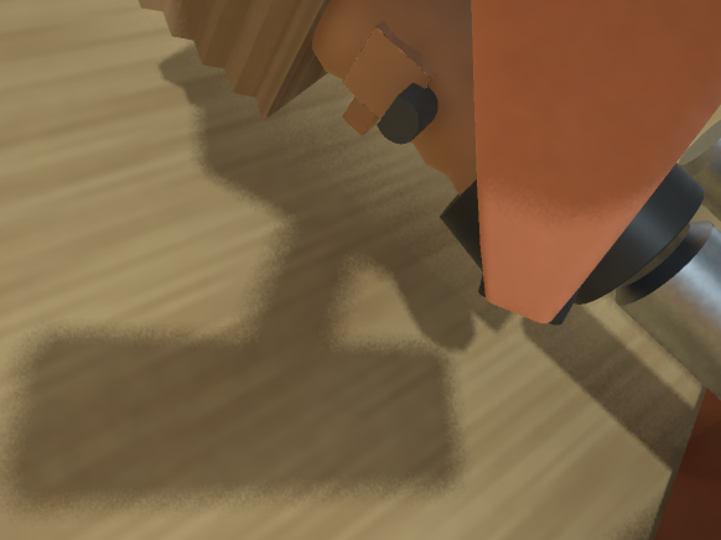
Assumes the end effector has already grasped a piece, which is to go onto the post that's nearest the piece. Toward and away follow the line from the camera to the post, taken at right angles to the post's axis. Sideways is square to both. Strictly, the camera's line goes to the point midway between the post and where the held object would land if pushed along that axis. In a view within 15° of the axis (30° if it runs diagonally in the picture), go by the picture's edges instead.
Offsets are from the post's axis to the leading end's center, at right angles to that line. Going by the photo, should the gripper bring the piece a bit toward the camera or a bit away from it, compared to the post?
A bit away from the camera, 1.3 mm.
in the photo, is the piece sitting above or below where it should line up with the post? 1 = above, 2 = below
2
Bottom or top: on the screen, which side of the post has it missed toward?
bottom
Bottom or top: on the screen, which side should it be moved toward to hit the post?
top
